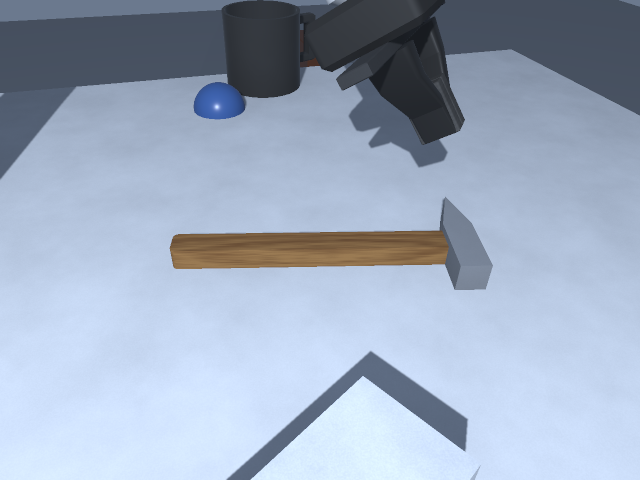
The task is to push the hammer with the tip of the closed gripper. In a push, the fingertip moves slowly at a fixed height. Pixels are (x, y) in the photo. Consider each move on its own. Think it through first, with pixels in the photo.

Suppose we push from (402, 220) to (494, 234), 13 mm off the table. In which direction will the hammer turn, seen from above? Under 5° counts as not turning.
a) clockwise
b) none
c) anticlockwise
Center of mass: (440, 247)
Looking along the push, its line passes 21 mm left of the center of mass.
Pushing on the left turns it clockwise.
Answer: a

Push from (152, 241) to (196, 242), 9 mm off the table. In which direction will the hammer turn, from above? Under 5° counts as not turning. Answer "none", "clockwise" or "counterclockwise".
Center of mass: (440, 247)
The line of the push goes through the center of mass.
That leaves almost no lever to turn it.
Answer: none
